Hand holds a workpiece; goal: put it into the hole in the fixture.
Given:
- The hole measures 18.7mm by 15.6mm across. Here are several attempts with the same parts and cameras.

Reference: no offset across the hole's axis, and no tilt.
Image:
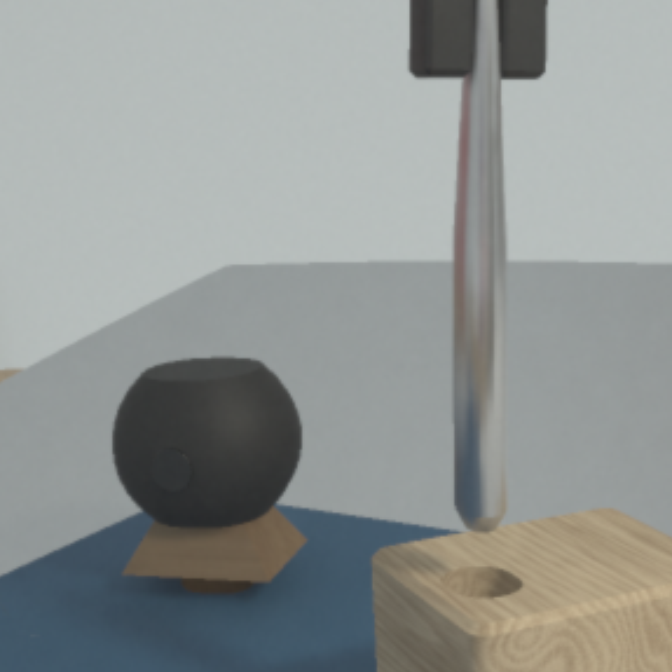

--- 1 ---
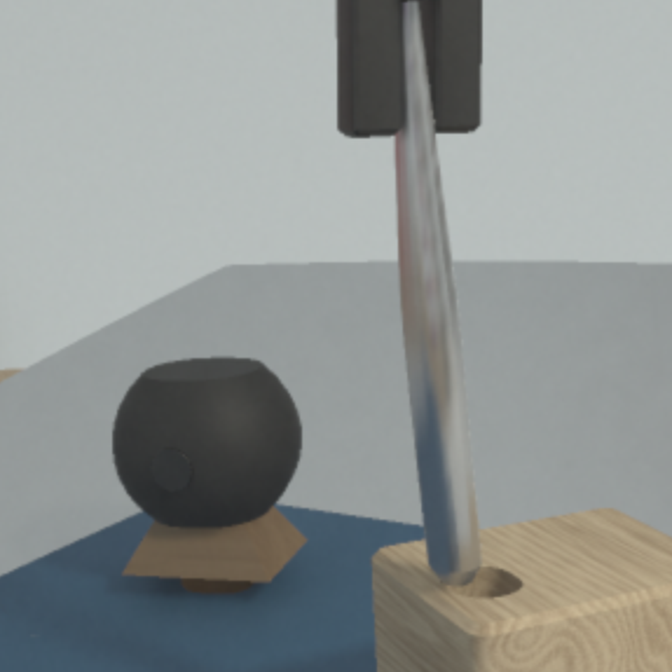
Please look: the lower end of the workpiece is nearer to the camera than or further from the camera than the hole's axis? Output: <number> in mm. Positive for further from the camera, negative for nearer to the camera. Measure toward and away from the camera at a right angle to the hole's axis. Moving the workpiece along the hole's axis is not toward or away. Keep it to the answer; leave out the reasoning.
-2.9
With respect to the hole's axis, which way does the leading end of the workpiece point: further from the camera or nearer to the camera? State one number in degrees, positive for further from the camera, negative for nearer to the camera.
2.5
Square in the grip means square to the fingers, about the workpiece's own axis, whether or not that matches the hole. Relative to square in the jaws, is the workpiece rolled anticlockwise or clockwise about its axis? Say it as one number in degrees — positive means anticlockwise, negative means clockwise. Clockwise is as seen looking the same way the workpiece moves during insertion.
13.2
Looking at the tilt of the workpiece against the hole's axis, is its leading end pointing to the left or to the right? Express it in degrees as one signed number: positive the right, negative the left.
4.5
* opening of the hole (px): [481, 581]
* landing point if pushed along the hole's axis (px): [457, 587]

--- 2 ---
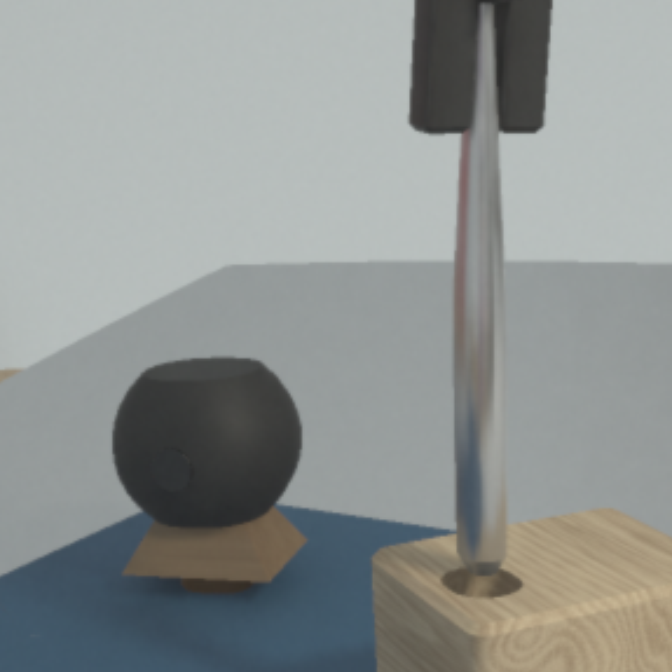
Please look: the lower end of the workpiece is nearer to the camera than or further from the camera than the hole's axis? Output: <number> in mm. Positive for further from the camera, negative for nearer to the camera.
2.8
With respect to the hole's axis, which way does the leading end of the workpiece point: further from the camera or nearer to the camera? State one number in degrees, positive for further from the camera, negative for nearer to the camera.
0.4
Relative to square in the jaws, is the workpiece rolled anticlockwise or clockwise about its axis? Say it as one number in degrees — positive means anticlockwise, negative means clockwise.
0.0
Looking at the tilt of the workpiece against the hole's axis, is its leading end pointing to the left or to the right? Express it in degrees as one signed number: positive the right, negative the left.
0.2
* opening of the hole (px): [481, 581]
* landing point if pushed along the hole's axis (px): [482, 577]
